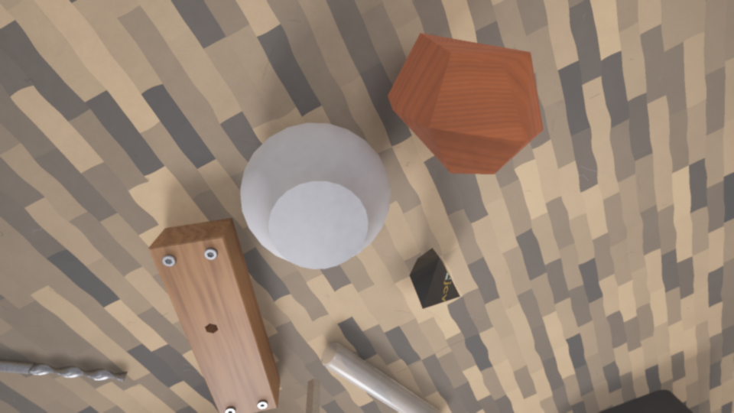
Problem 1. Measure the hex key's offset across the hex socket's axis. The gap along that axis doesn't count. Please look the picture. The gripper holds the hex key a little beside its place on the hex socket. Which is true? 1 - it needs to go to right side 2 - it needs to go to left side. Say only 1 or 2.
2
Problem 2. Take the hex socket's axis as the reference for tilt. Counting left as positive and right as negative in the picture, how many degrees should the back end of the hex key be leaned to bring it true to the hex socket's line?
-4°
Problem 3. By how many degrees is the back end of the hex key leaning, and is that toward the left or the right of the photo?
4°, toward the left.
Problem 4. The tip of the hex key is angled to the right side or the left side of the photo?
It is angled to the right side.
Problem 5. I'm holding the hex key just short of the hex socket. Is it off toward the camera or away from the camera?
It's off toward the camera.
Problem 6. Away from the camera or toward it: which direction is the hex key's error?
Toward the camera.
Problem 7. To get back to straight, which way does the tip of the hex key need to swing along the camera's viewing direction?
Toward the camera
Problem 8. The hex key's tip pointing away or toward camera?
away
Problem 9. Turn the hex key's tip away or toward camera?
toward
